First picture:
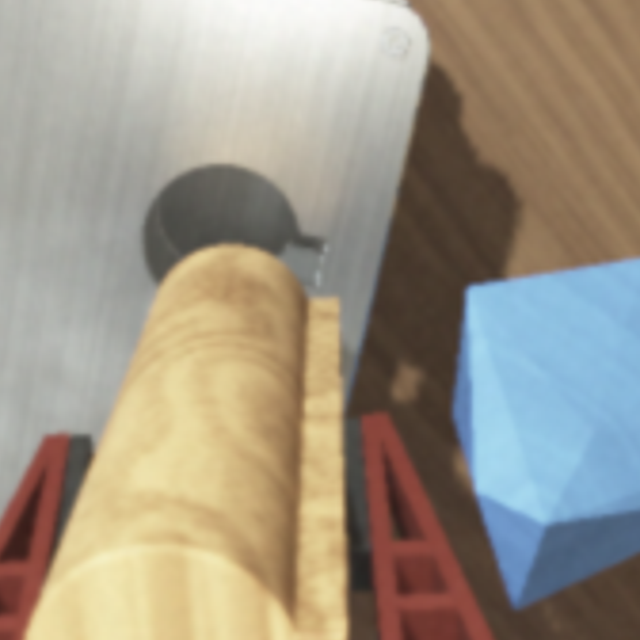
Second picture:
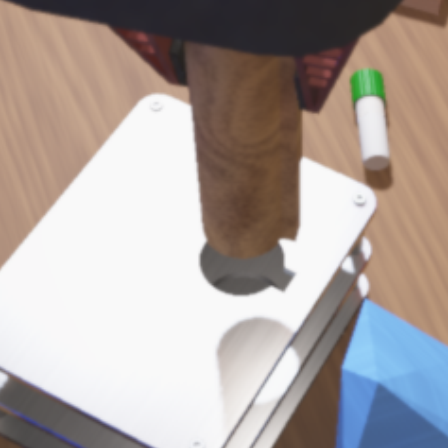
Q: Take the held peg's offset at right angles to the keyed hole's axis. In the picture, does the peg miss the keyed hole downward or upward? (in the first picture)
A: It misses downward in the picture.
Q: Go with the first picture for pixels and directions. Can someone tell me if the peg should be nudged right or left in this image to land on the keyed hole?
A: It should be nudged left.
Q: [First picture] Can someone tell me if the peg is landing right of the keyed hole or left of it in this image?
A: It's landing right of it.
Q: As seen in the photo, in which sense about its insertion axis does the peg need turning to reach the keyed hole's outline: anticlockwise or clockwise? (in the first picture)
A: clockwise
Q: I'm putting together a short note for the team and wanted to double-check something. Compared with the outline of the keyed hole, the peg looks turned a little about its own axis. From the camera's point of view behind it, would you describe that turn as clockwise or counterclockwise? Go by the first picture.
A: Counterclockwise
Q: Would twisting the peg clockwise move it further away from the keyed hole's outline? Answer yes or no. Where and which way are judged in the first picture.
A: No
